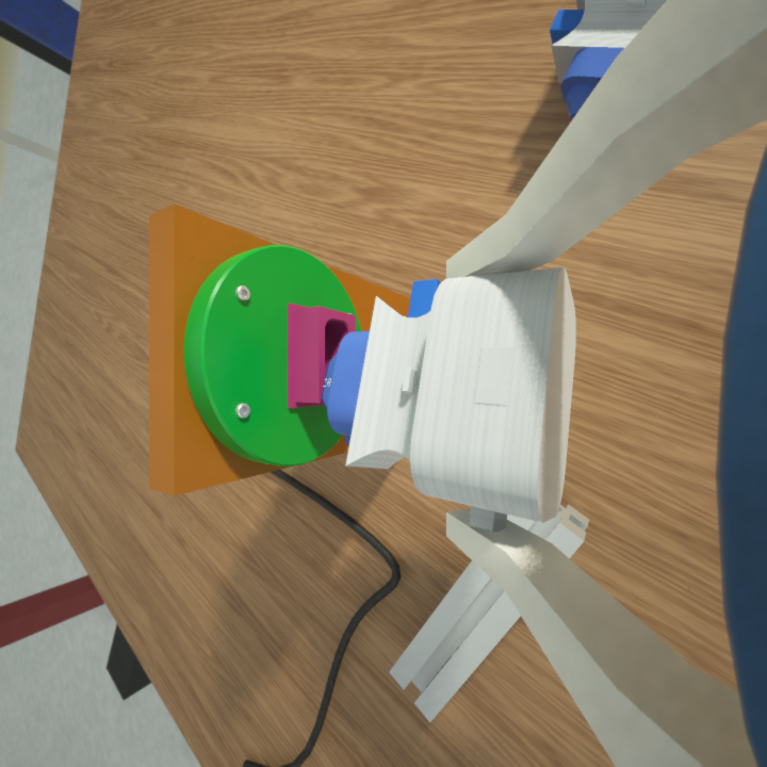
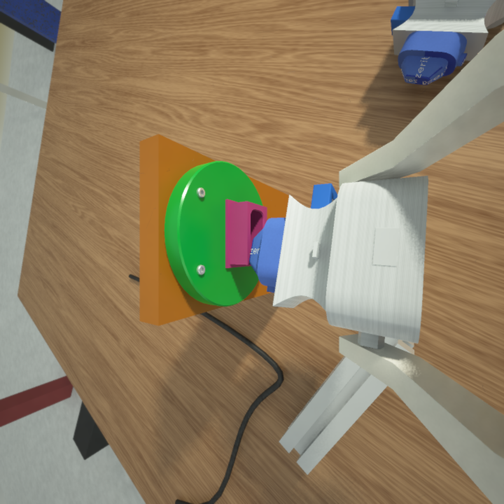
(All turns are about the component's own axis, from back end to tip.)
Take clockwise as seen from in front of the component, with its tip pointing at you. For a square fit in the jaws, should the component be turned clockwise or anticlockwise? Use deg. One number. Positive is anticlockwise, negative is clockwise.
-13

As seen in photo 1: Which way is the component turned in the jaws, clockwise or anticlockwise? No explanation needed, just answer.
clockwise

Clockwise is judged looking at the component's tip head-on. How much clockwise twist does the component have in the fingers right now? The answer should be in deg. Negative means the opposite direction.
-13
